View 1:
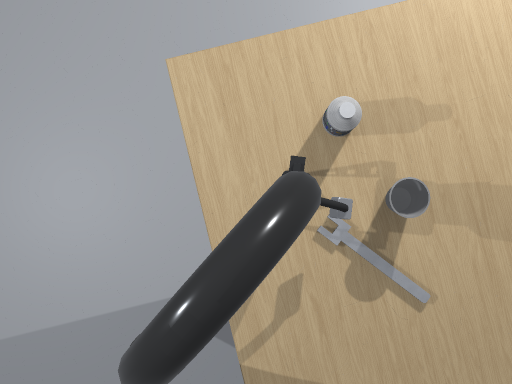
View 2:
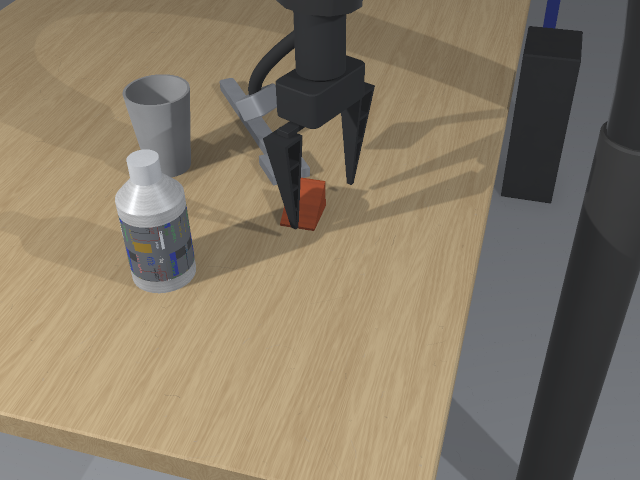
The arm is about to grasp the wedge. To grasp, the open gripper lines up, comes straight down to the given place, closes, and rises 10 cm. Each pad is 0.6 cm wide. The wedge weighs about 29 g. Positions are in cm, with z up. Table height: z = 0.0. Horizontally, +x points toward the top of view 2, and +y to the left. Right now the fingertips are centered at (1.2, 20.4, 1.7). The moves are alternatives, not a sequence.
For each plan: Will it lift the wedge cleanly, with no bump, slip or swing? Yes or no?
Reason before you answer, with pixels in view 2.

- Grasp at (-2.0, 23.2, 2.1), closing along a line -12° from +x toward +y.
Open fingertips: (284, 248) and (305, 194)
Their height above the table: 2.1 cm
Way in: a finger hits the wedge at (308, 186).
Answer: No

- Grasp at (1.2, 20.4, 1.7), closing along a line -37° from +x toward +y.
Open fingertips: (296, 226) and (349, 184)
Their height above the table: 1.7 cm
Way in: clear.
The fingers overlap it by 0.3 cm from their tips.
They meet a corner or a slope.
That's too steep for friction to hold.
Answer: No
